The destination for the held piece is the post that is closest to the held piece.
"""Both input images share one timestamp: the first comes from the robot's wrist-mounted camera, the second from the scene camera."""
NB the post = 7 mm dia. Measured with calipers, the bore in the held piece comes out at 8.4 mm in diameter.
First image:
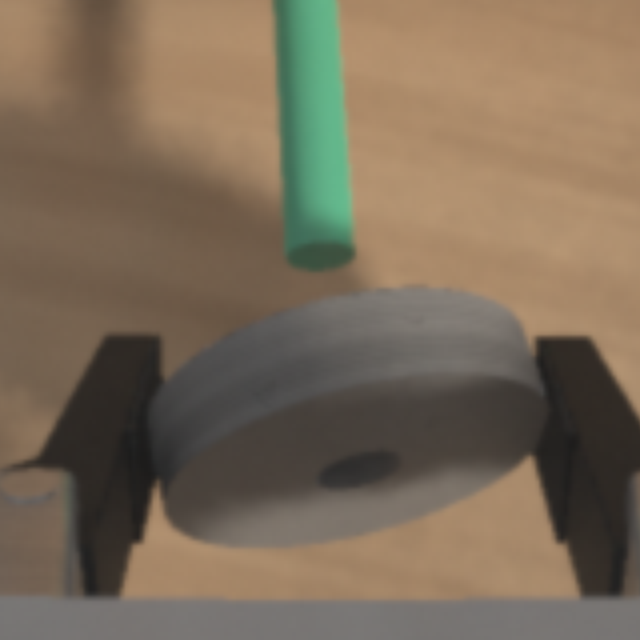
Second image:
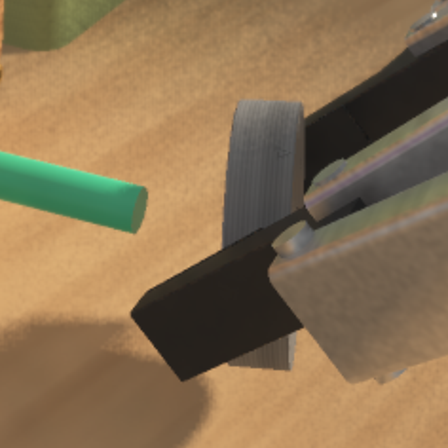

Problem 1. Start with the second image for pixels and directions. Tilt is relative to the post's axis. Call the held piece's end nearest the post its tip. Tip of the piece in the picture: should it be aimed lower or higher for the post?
higher

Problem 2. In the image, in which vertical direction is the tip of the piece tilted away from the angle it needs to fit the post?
Down

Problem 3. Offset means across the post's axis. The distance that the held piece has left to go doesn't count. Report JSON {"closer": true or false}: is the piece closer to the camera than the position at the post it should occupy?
{"closer": false}

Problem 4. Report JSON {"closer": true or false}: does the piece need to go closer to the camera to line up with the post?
{"closer": true}

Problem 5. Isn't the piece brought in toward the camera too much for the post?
No

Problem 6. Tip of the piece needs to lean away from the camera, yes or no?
Yes

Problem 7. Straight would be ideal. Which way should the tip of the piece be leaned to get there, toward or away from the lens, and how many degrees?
Away from the lens, 5°

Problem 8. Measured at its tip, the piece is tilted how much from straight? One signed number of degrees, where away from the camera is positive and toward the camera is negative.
-5°
